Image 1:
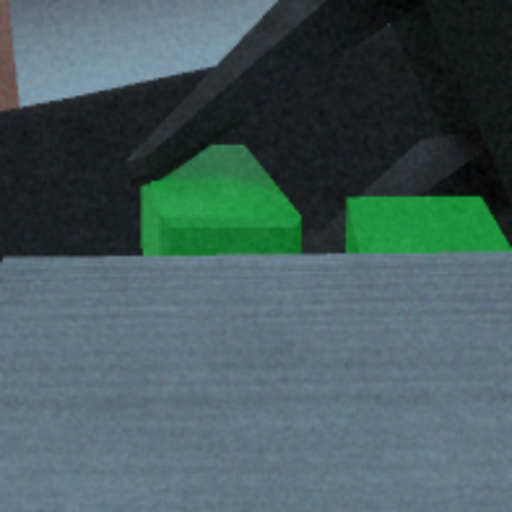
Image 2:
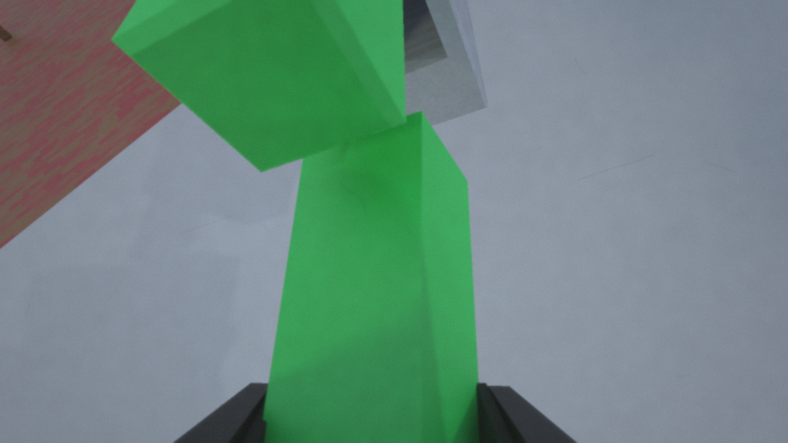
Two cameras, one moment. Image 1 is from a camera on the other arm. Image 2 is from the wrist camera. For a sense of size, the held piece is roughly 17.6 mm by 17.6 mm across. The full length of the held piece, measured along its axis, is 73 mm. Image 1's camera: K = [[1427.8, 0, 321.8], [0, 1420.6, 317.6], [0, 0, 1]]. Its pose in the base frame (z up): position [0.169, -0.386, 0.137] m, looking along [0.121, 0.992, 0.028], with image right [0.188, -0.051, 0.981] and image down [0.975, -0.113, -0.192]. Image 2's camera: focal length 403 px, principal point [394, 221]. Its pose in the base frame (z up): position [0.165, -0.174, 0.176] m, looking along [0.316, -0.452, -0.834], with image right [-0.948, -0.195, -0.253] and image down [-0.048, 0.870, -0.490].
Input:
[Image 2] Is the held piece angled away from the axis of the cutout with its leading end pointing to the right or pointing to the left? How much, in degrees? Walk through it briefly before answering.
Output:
Leading end at [390, 158]
30 mm back along its center line: [382, 375]
If it were straight, that would be at [390, 369]
The difference has a component of 8.9 px to the left
At about 9.04 px/mm, that's 8.9 / 9.04 = 1.0 mm
Its rear end leans asin(1.0 / 30) = 2° that way, so its leading end points to the right
So: Right, 2 degrees
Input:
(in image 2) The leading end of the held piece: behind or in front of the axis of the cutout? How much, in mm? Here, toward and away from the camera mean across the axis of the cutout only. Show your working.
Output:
Image 2: leading end at [390, 158], cutout at [385, 36]
Image 1: leading end at [231, 287], cutout at [246, 370]
Let g be the gap along the axis, d the offset away from image 2's camera, and s the offset to the right in image 2
s ≈ 1.1 mm
In image 2 it looks 16.3 mm out along the axis: 0.53 g + 0.85 d - 0.01 s = 16.3
In image 1 it looks 10.4 mm out along the axis: 0.37 g - 0.43 d + 0.82 s = 10.4
Solving: g = 27.8 mm, d = 1.8 mm
So: Behind, 1.8 mm
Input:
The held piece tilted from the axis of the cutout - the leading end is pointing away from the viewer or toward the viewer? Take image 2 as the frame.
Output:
Toward
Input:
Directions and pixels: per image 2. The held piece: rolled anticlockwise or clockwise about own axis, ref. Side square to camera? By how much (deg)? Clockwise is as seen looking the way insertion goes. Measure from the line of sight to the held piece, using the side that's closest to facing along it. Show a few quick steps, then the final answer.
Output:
Across its leading end, its midline runs from [347, 169] to [439, 145]
Square to the camera, that would run from [339, 156] to [442, 160]
So it's rolled about 29° anticlockwise
So: Anticlockwise, 29 degrees
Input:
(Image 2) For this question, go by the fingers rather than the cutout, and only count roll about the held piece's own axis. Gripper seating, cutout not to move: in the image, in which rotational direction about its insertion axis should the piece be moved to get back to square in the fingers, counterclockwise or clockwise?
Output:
Clockwise
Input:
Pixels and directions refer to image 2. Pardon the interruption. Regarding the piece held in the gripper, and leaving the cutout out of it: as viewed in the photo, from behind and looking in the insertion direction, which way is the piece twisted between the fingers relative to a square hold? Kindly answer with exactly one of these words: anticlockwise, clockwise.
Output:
anticlockwise
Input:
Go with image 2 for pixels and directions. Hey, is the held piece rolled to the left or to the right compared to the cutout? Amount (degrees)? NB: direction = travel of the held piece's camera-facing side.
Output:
Left, 2 degrees
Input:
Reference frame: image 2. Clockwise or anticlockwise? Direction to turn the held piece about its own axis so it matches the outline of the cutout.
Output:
Clockwise
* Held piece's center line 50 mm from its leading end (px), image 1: [202, 217]
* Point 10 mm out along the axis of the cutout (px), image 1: [247, 338]
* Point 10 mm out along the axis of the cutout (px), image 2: [384, 70]
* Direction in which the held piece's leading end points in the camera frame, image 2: [0.03, -0.90, 0.43]
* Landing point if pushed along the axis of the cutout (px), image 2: [390, 45]
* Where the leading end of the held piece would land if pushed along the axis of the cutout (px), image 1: [226, 369]
